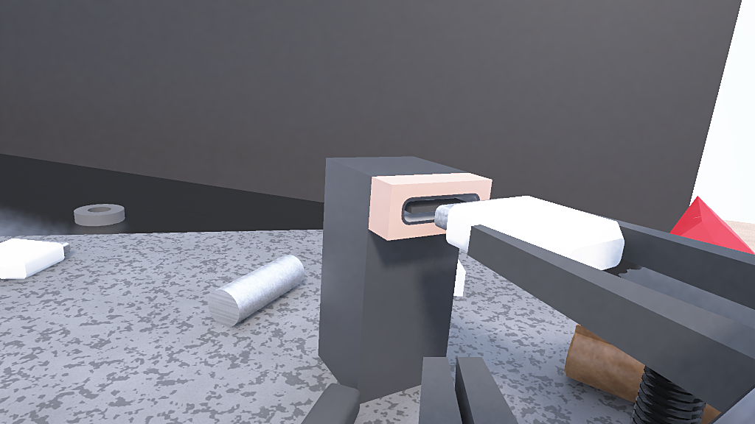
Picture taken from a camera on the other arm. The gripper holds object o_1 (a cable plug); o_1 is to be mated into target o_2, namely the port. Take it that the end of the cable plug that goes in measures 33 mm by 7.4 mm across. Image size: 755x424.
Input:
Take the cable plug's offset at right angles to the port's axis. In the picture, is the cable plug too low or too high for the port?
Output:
It's too high in the picture.
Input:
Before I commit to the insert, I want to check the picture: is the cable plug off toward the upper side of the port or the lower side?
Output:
It's off toward the upper side in the picture.
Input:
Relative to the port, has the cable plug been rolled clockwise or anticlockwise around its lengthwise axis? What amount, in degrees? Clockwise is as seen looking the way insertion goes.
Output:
1° anticlockwise
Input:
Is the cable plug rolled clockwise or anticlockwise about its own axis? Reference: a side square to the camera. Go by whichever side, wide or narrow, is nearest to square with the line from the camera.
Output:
Anticlockwise
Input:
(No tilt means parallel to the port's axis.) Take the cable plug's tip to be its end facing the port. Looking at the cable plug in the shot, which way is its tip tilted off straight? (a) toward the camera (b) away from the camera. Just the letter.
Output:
a
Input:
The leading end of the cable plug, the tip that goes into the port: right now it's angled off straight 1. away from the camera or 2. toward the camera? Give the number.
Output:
2
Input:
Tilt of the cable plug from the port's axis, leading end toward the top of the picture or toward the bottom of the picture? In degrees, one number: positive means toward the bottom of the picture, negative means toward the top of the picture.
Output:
1
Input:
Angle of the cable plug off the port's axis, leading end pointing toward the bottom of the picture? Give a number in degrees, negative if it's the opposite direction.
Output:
1
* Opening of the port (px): [442, 208]
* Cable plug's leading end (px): [471, 211]
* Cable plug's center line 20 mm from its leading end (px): [517, 228]
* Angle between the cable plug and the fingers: 2°
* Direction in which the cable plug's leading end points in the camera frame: [-0.54, -0.26, 0.80]
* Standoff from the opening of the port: 14.3 mm
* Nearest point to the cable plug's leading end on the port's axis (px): [468, 219]
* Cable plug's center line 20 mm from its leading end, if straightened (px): [515, 228]
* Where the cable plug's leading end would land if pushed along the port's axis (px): [445, 201]
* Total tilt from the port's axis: 3°
